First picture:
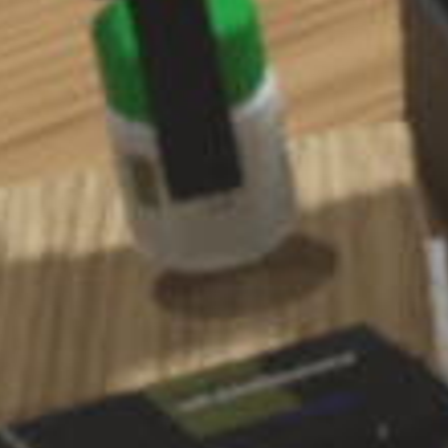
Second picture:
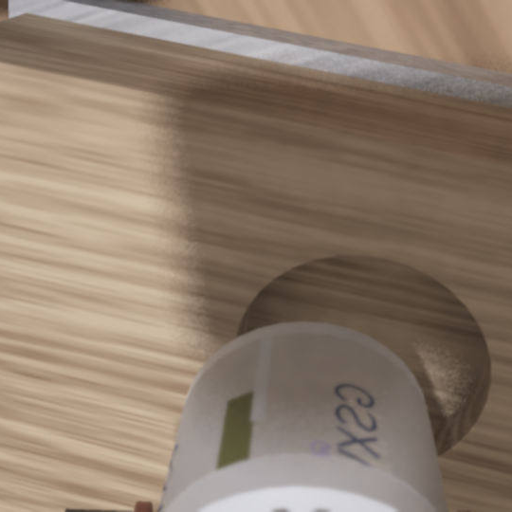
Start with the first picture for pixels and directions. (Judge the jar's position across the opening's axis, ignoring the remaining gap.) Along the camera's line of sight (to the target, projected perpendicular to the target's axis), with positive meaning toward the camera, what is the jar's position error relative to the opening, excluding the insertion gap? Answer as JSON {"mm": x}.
{"mm": -5}
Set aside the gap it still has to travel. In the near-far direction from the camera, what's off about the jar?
It's too far from the camera.
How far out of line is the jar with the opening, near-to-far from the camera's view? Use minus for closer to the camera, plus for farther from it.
+5 mm
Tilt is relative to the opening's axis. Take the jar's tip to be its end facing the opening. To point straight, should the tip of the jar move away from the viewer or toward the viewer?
toward
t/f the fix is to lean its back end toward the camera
false
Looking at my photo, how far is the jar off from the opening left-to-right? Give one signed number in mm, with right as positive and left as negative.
-3 mm
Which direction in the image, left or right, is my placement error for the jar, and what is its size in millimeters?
Left, 3 mm
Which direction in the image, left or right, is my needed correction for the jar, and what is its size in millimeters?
Right, 3 mm
